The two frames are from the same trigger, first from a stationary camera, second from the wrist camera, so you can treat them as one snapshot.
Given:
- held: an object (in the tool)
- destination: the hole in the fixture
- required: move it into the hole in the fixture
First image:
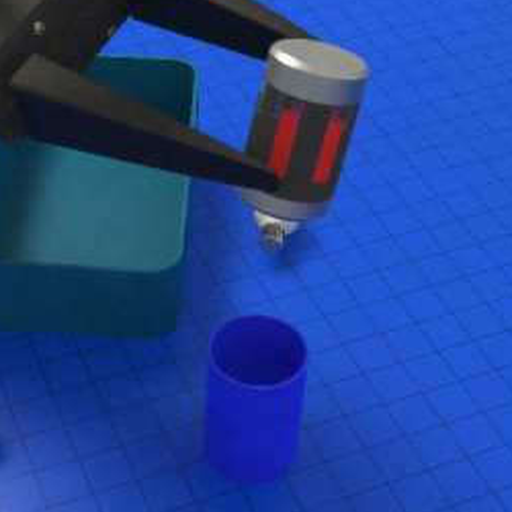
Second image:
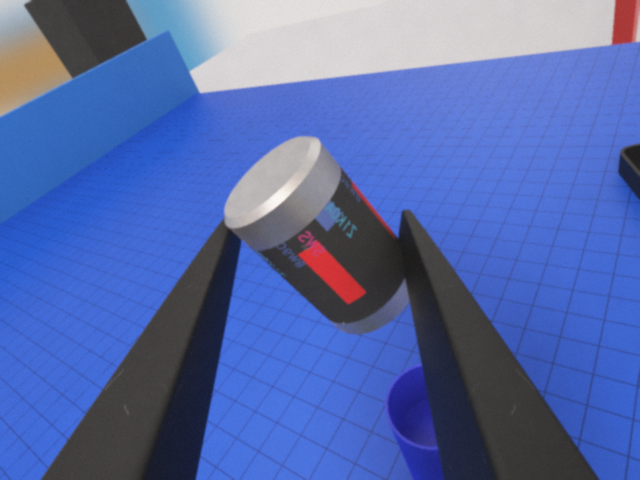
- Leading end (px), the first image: [281, 202]
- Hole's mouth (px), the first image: [258, 350]
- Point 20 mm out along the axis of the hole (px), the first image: [261, 316]
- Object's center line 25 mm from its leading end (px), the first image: [298, 140]
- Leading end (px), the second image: [375, 292]
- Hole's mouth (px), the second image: [431, 402]
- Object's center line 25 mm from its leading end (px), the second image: [333, 247]
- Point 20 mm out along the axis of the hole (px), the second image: [423, 377]
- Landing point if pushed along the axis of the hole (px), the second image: [414, 405]
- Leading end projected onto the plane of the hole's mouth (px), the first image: [267, 339]
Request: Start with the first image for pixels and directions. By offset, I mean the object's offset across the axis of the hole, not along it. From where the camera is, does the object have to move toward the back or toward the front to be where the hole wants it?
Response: front
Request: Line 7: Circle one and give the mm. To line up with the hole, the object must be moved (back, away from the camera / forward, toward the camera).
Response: Forward, toward the camera, 6.5 mm
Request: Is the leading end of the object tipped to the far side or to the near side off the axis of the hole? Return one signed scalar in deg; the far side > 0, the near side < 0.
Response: -16.5
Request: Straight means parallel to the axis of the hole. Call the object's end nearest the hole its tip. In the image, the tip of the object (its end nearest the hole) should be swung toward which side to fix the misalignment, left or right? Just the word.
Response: right
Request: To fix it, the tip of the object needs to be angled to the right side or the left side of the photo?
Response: It needs to be angled to the right side.
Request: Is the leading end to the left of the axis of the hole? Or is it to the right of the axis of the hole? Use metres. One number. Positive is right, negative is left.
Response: 0.0035
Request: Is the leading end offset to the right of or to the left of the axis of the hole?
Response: Right
